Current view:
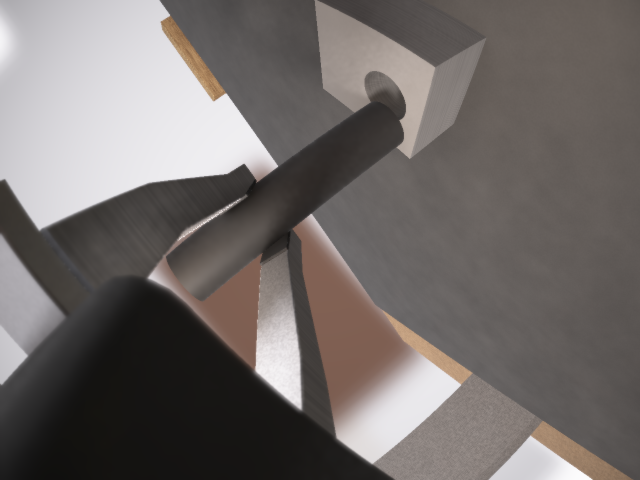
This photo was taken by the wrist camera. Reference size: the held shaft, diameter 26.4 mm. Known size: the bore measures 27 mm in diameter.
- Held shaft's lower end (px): (384, 123)
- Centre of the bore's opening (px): (384, 96)
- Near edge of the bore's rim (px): (397, 86)
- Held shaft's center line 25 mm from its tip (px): (348, 149)
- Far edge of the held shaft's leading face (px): (374, 130)
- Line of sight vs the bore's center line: 56°
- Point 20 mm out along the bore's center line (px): (353, 116)
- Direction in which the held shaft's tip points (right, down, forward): [0.76, -0.62, 0.17]
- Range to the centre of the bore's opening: 16.0 cm
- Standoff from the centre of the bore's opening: 0.2 mm
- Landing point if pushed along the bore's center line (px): (385, 123)
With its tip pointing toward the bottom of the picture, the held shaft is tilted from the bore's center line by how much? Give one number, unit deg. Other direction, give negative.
0
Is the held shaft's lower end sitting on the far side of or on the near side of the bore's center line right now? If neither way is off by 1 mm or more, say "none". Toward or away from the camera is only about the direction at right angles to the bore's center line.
Far side
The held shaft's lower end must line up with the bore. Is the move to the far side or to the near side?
Near side
